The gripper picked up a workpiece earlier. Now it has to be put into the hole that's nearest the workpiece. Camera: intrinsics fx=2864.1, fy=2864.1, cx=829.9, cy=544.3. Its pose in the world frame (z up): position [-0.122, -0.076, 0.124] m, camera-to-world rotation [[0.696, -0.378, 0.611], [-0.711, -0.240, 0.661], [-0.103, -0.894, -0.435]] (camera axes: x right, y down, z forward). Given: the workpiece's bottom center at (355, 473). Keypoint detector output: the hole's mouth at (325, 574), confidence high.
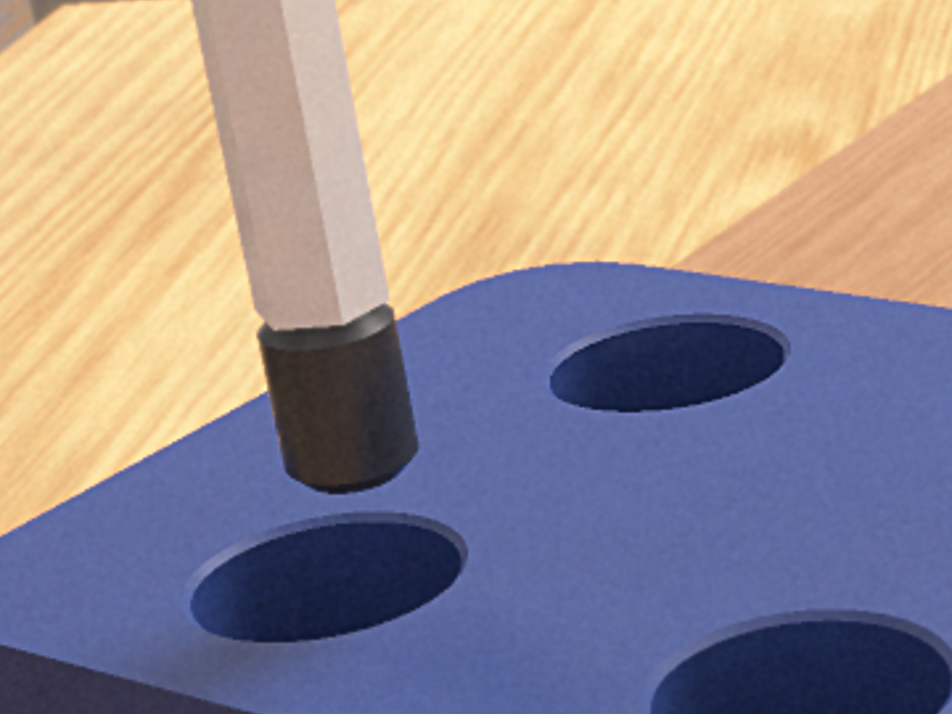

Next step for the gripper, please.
Move the workpiece 2.8 mm away from the viewer. Then slide it straight in.
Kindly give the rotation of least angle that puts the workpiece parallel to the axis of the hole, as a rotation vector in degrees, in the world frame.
[0, 0, 0]
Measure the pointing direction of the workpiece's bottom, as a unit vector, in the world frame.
[0.00, 0.00, -1.00]
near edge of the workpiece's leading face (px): (359, 492)
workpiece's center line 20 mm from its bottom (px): (282, 102)
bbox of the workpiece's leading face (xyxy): [307, 453, 402, 494]
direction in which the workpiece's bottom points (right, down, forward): [0.10, 0.89, 0.44]
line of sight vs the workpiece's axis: 67°
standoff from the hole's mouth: 6.6 mm
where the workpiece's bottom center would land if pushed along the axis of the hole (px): (377, 586)
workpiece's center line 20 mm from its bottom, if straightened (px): (283, 102)
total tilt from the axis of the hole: 0°
